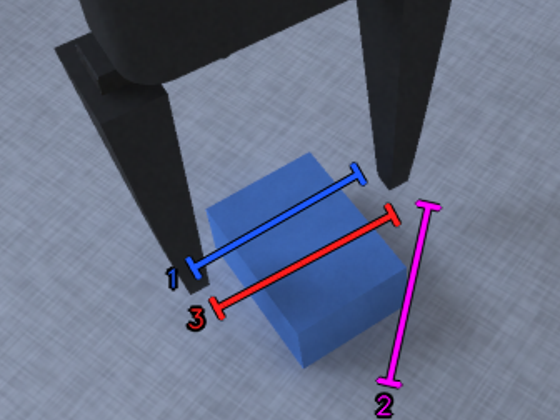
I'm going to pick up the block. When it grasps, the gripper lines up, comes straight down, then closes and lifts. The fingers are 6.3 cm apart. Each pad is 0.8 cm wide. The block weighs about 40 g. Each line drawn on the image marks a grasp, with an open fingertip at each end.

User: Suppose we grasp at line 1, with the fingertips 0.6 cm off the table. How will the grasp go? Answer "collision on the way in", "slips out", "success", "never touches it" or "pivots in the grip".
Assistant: success
